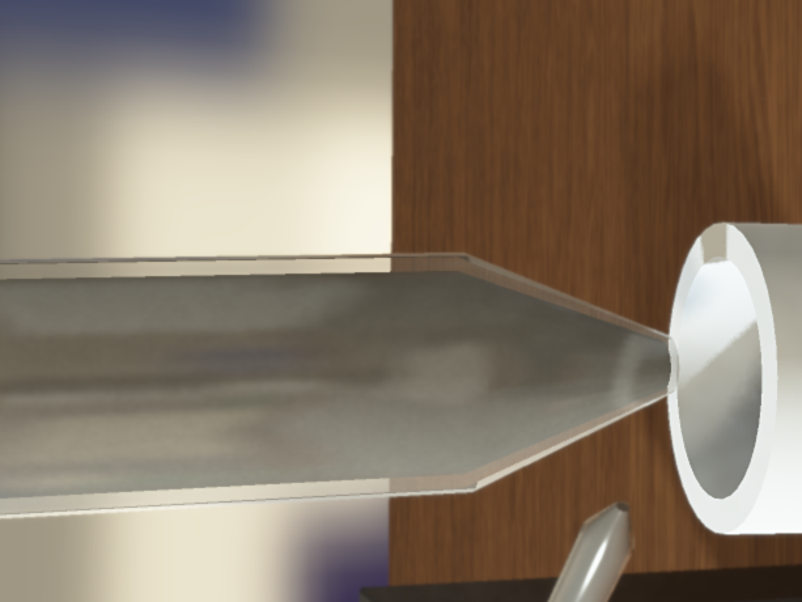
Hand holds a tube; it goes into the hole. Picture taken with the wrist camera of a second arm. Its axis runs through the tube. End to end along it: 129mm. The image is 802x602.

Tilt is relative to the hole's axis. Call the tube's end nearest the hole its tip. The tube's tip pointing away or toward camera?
away
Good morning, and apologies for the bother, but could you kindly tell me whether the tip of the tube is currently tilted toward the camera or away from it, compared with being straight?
Away
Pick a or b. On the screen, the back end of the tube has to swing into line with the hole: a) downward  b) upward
b
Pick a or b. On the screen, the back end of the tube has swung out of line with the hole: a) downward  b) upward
a
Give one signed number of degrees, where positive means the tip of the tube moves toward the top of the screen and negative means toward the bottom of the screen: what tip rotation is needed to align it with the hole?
-2
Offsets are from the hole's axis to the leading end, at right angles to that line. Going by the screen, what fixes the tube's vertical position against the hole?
Bring it lower
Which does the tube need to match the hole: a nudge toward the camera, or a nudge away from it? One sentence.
It needs a nudge away from the camera.
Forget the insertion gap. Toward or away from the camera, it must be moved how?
Away from the camera
